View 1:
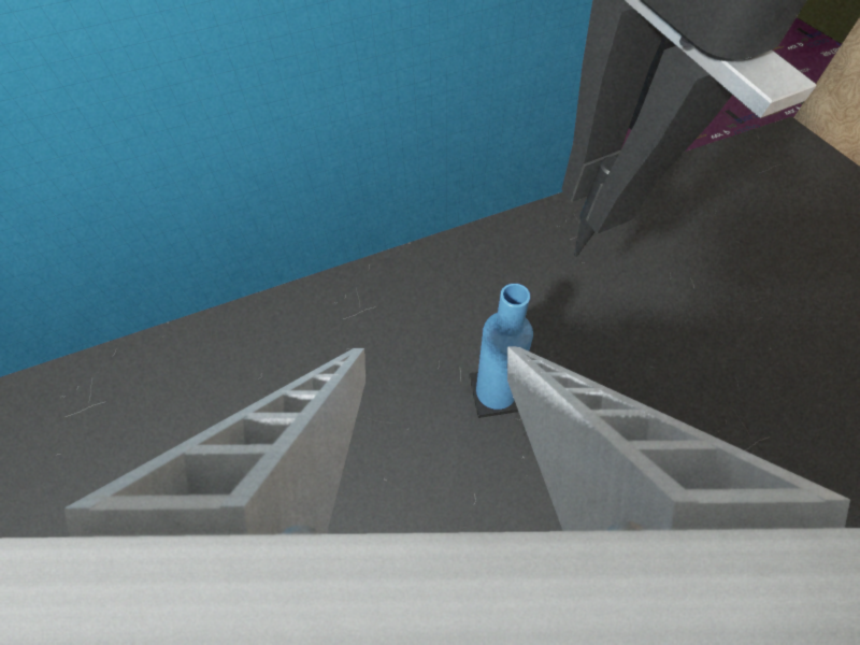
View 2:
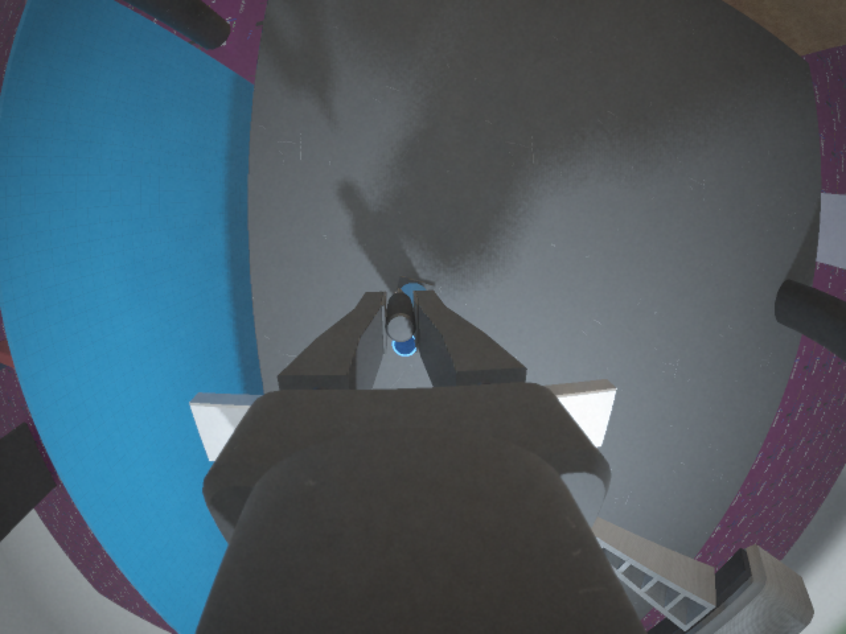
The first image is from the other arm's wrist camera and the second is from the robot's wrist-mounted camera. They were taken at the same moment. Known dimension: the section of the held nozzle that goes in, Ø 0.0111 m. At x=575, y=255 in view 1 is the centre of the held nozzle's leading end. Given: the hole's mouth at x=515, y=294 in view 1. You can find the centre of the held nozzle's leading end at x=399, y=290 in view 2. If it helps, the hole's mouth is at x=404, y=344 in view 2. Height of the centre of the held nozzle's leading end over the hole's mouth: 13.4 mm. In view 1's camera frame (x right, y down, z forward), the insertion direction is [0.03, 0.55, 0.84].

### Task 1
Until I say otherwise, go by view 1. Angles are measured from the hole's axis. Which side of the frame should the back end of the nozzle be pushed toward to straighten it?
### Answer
Left

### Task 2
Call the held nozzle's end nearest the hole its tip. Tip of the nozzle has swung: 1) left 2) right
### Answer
1

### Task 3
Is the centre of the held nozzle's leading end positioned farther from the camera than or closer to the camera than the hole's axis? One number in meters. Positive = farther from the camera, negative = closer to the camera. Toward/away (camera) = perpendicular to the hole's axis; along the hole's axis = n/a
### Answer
0.028

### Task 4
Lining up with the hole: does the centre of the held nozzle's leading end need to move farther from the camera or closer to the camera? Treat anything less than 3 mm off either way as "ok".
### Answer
closer

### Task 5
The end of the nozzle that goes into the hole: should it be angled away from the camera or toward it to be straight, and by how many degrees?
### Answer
Toward the camera, 4°
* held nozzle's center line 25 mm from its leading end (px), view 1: x=587, y=227
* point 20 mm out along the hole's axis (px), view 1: x=519, y=273
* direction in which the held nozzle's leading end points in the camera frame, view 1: [0.00, 0.48, 0.88]
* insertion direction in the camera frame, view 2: [0.01, -0.28, 0.96]
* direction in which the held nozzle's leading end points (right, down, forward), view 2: [-0.07, -0.29, 0.95]
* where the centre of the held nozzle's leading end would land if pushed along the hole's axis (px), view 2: x=401, y=285
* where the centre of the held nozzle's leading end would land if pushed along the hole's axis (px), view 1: x=571, y=269

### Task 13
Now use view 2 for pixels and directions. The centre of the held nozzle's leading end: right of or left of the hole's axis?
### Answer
left
